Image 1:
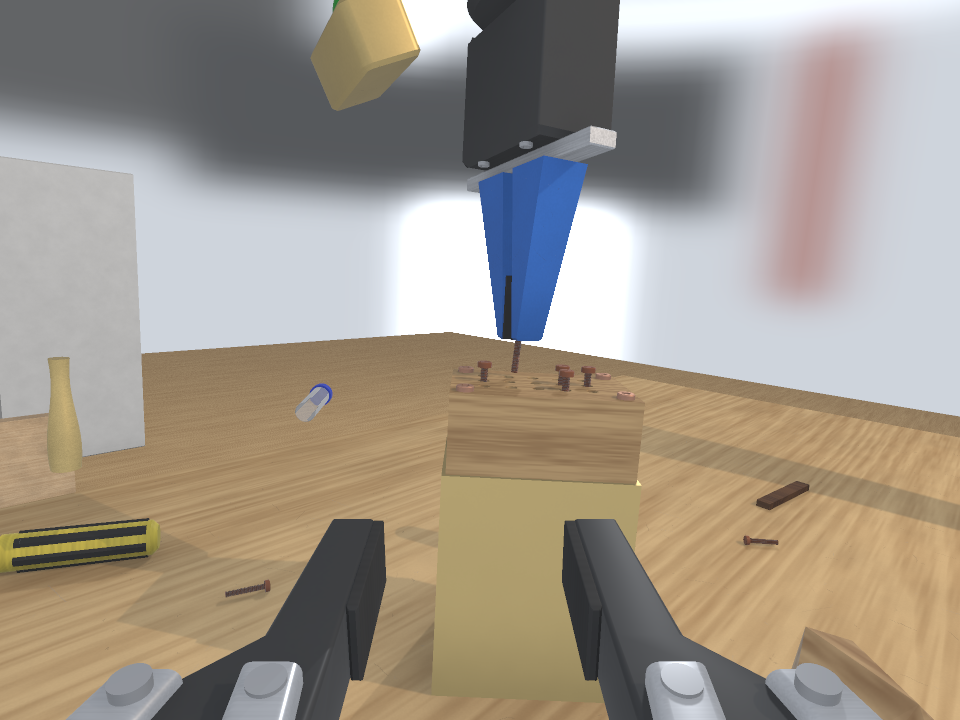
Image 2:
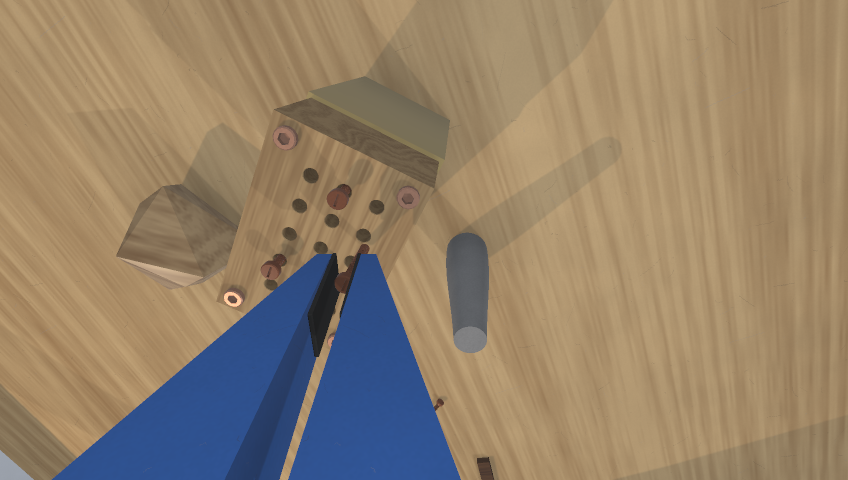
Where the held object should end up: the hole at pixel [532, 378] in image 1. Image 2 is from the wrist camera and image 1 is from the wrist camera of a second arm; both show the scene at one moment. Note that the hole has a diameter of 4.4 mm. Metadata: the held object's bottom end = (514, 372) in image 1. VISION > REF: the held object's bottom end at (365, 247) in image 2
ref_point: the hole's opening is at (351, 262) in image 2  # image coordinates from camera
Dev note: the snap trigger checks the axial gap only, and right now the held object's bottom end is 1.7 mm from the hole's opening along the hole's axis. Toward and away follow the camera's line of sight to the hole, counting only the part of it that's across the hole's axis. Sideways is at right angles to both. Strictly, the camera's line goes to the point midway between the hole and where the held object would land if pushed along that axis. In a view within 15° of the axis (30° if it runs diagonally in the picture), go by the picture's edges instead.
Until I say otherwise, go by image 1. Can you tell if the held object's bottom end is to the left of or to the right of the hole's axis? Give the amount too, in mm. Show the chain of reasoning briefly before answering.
Tip at (514, 372), hole at (532, 378)
Gap along the axis ≈ 1.7 mm
Pushed straight in, it lands at (513, 376)
Its miss has a component of 18.9 px to the left
Scale that way ≈ 2.41 px/mm
Offset = 18.9 / 2.41 = 7.8 mm
Final answer: 7.8 mm left

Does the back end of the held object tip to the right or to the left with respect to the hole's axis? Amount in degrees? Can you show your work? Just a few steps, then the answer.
Tip at (514, 372)
10 mm back along its center line: (517, 348)
If it were straight, that would be at (515, 348)
The difference has a component of 1.6 px to the right
At about 2.42 px/mm, that's 1.6 / 2.42 = 0.7 mm
Its back end leans asin(0.7 / 10) = 4° that way, so its tip points to the left
Final answer: 4° right

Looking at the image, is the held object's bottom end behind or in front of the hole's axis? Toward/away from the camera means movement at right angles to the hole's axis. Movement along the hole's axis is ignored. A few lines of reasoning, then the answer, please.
Image 1: tip at (514, 372), hole at (532, 378)
Image 2: tip at (365, 247), hole at (351, 262)
Let g be the gap along the axis, d the offset away from image 1's camera, and s the offset to the right in image 1
s ≈ -7.9 mm
In image 1 it looks 1.9 mm out along the axis: 0.98 g + 0.19 d = 1.9
In image 2 it looks 1.8 mm across the axis (right is positive): 1.0 d - 0.07 s = 1.8
Solving: g = 1.7 mm, d = 1.2 mm
Final answer: Behind
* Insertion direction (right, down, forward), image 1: [-0.05, 0.98, 0.17]
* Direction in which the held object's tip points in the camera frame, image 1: [-0.12, 0.97, 0.20]
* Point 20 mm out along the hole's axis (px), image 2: (333, 297)
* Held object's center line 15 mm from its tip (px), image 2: (350, 274)
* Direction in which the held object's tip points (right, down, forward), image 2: [0.13, -0.46, 0.88]
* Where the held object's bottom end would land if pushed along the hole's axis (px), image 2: (366, 245)
